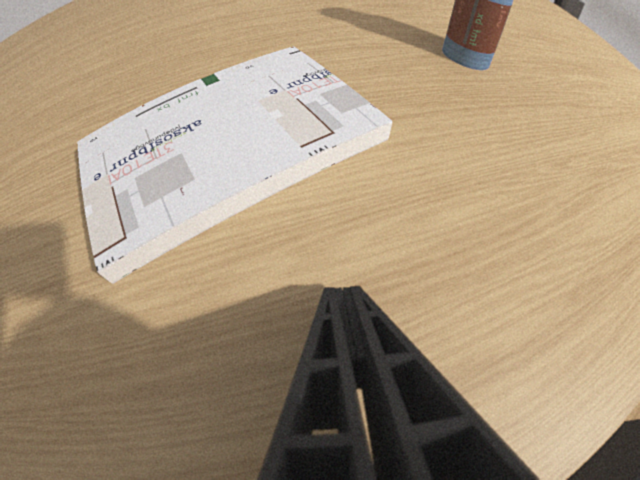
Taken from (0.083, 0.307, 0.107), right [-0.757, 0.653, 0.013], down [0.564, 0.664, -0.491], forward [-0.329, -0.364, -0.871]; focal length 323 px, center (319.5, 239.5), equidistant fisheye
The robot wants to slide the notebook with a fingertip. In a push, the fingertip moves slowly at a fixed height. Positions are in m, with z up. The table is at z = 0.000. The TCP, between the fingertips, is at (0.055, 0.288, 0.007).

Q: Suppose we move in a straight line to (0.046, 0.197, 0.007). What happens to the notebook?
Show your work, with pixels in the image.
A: The push goes from (341, 301) to (222, 142).
In the image, it goes mostly up.
The center of mass is at (215, 132).
The push's line passes through the center of mass.
Pushing up, through the center of mass, slides it with almost no turn.
Answer: It slides along with almost no turn.
